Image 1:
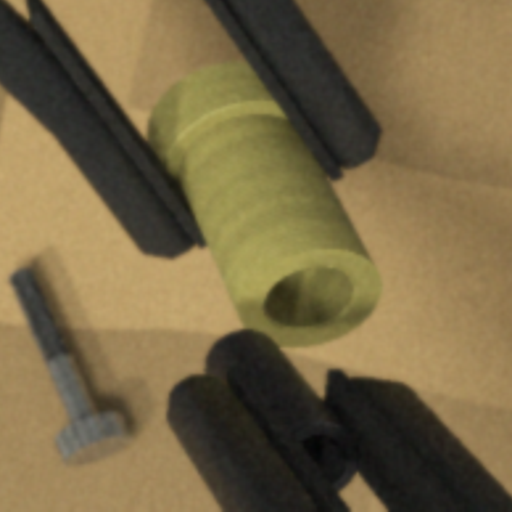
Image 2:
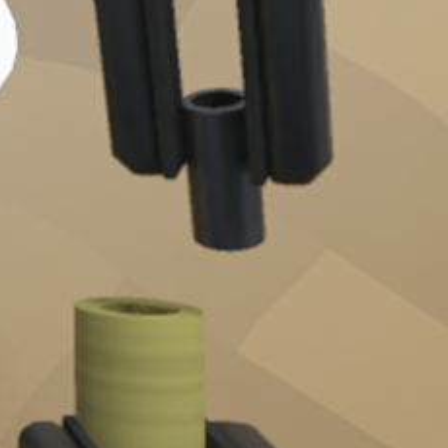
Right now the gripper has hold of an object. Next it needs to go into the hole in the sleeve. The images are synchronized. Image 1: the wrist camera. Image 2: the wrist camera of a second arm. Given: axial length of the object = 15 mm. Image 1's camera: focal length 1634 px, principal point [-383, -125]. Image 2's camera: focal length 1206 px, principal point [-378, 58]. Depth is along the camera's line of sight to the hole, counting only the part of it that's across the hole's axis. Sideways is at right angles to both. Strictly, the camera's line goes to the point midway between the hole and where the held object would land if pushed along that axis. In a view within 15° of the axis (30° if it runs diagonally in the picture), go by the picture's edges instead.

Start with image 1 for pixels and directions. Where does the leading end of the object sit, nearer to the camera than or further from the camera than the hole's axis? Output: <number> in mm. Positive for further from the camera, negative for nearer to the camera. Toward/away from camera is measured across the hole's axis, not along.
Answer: -6

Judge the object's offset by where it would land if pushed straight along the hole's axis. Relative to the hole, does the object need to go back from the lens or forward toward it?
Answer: Back from the lens, 6 mm.

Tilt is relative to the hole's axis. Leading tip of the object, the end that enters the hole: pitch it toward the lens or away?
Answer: Toward the lens

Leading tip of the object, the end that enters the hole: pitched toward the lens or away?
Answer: Away

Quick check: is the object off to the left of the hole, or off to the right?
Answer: It's off to the left.

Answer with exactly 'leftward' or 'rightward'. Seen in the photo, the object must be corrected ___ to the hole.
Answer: rightward

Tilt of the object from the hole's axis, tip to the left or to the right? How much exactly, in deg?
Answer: 9° left

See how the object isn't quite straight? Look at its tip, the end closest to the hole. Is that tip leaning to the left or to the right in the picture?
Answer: Left
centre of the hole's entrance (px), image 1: [310, 299]
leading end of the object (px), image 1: [243, 365]
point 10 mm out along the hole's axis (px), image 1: [353, 390]
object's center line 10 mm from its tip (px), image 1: [291, 428]
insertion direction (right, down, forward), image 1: [-0.01, -0.54, 0.84]
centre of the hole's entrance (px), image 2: [137, 307]
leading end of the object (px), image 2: [228, 236]
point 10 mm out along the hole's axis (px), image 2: [137, 213]
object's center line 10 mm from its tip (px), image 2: [220, 145]
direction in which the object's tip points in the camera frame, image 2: [0.22, 0.94, 0.27]
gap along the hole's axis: 9 mm
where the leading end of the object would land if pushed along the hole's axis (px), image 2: [229, 320]
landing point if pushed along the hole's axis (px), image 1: [211, 289]
